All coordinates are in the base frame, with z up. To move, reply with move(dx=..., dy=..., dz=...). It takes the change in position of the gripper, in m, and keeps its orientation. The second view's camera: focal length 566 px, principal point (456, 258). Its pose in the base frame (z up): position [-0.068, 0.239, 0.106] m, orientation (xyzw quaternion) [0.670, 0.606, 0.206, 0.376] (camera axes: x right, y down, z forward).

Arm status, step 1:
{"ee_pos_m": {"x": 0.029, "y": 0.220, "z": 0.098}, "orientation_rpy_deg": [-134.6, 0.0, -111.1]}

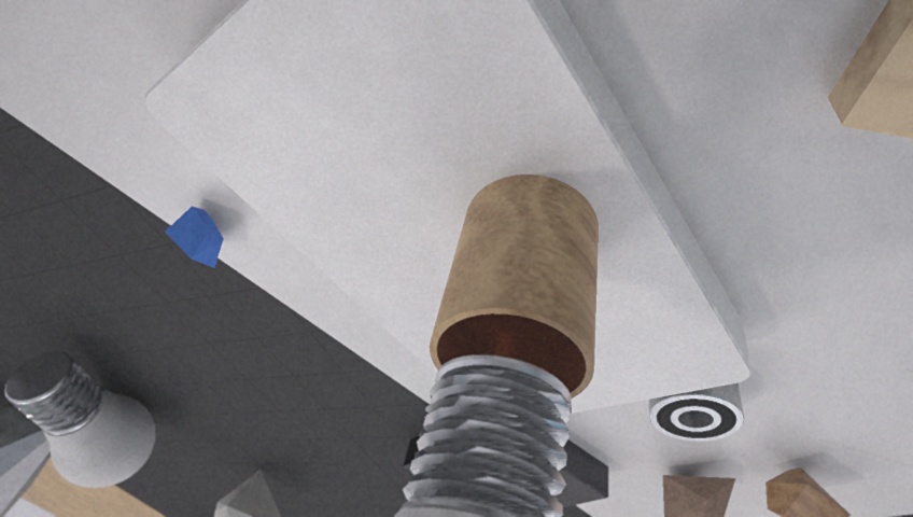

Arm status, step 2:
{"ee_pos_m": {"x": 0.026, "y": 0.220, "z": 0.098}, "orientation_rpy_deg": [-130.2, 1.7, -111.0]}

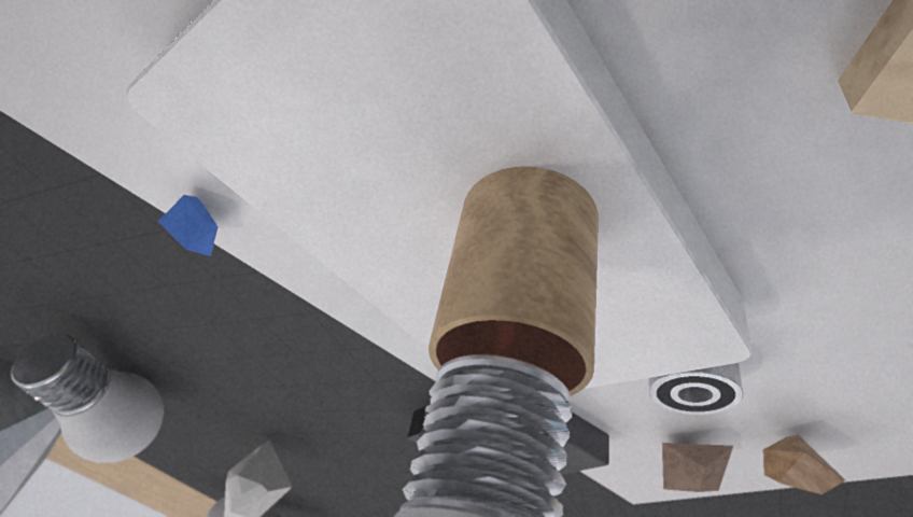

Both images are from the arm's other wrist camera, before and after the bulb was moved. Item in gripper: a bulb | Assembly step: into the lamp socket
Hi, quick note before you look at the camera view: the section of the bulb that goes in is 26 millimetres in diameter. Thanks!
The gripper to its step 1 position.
move(dx=0.003, dy=0.000, dz=0.000)
